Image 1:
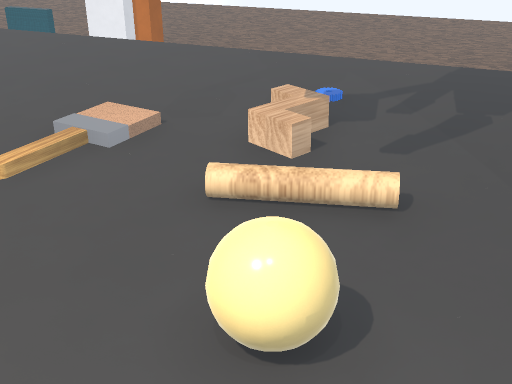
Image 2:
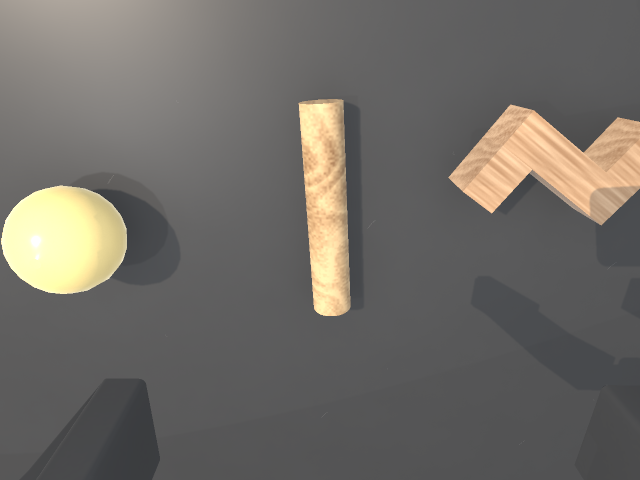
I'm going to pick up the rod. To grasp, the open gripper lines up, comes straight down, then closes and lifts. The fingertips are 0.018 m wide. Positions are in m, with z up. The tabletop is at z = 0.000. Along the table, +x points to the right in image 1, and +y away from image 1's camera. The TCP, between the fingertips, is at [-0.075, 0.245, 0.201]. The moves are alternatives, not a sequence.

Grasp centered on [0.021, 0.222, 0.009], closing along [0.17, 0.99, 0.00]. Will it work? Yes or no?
Yes

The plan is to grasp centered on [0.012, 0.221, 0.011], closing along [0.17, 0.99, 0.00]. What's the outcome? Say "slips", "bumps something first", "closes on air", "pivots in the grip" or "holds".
holds

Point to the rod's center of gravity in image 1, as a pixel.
[301, 184]

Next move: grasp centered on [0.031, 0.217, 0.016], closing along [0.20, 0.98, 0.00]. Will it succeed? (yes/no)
no

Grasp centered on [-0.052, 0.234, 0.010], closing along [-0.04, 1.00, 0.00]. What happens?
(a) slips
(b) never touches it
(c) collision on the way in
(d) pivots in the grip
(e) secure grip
e

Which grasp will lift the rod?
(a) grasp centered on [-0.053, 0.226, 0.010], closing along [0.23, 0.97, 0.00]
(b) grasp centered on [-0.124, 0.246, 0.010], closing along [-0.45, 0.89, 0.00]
(a)

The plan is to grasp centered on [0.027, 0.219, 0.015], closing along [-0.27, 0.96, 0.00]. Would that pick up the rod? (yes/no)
no
